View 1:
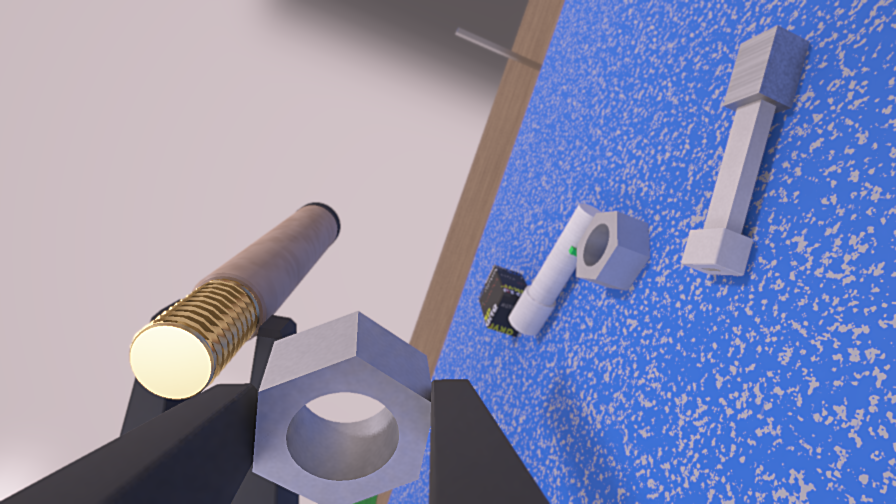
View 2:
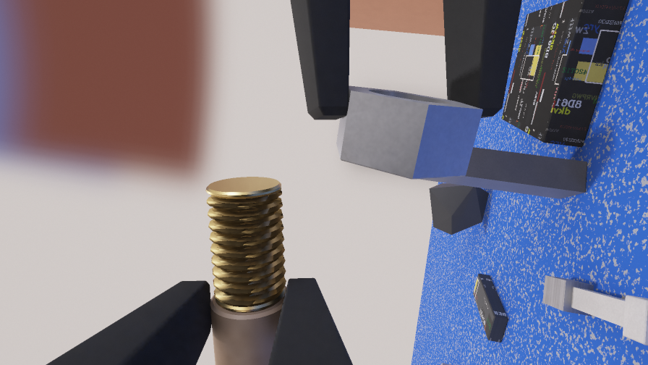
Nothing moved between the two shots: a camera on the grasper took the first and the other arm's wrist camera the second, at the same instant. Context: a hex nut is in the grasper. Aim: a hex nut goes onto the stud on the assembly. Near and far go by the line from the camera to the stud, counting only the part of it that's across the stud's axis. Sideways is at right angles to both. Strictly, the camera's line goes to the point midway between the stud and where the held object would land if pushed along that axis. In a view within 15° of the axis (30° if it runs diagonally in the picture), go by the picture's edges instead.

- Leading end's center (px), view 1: (347, 383)
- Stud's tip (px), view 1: (170, 363)
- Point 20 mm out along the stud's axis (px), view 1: (101, 428)
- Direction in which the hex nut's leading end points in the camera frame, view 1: [-0.13, -0.38, 0.92]
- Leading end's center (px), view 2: (395, 159)
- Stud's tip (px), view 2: (244, 183)
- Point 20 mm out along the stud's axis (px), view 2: (238, 84)
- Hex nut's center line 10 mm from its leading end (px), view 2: (405, 113)
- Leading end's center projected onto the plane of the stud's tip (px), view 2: (395, 177)
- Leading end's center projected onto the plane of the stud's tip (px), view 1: (351, 372)
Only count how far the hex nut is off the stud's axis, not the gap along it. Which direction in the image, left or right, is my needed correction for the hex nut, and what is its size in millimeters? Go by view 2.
Left, 32.4 mm
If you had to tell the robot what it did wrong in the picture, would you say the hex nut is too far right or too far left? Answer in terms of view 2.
I'd say it's too far right.
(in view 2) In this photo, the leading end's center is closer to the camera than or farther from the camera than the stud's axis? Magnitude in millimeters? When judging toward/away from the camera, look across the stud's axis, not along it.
Farther, 4.7 mm
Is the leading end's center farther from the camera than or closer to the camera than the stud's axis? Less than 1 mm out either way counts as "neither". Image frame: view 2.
Farther
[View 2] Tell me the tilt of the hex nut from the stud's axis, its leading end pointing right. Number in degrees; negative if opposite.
-8.7
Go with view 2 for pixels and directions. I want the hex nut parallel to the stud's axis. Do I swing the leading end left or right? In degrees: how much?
Right, 8.7 deg
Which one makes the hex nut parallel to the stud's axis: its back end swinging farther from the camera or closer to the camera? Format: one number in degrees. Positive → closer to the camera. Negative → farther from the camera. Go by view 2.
-5.1
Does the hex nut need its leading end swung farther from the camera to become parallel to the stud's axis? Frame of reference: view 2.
No
